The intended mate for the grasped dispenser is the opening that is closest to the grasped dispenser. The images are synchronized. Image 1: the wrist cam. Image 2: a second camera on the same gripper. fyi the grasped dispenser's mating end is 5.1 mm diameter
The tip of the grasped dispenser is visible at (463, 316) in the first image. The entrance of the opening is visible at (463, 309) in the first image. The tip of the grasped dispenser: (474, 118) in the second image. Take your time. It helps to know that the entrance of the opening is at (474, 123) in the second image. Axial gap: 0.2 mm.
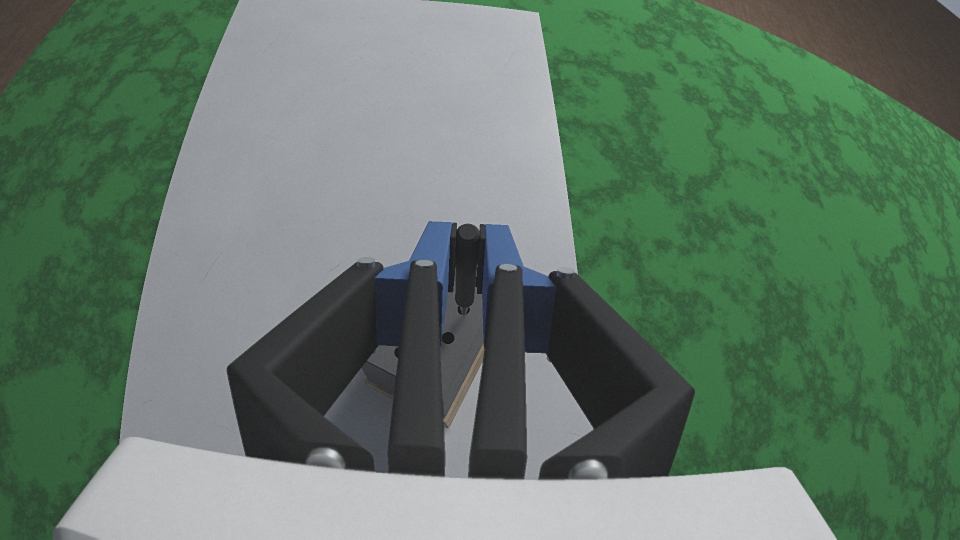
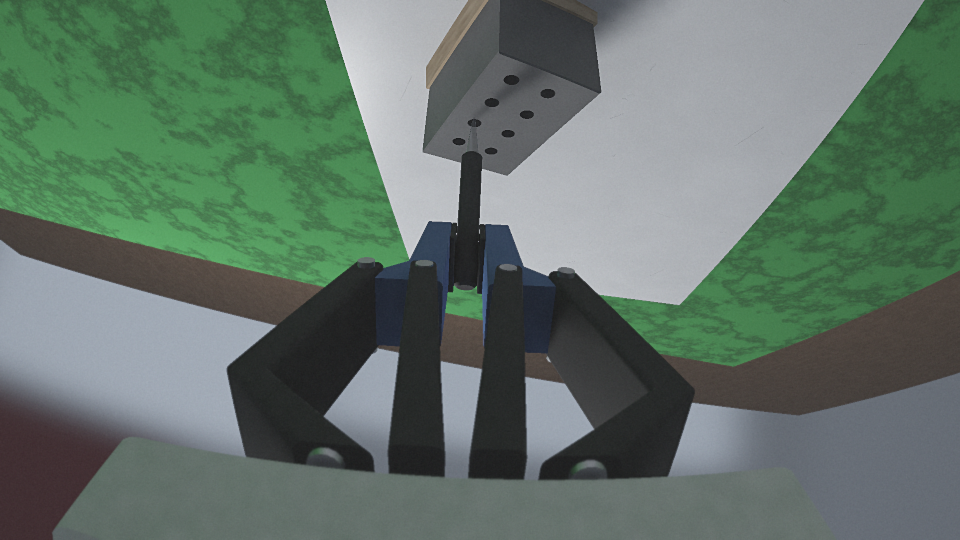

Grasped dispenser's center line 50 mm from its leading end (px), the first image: (466, 262)
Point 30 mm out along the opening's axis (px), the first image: (465, 278)
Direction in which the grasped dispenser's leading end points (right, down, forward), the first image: [-0.05, 0.47, 0.88]
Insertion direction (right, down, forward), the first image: [-0.05, 0.47, 0.88]
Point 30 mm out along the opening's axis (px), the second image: (471, 187)
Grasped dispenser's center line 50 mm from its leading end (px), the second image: (467, 232)
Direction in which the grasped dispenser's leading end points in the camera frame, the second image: [0.04, -0.94, 0.34]
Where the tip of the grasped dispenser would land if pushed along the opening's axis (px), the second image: (474, 117)
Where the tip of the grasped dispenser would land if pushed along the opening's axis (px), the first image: (463, 316)

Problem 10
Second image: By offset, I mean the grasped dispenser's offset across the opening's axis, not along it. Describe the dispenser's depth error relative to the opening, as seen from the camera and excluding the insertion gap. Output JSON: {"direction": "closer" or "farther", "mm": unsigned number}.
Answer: {"direction": "closer", "mm": 3.6}

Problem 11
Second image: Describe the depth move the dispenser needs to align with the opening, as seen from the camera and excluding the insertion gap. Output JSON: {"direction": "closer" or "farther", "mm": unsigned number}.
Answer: {"direction": "farther", "mm": 3.6}
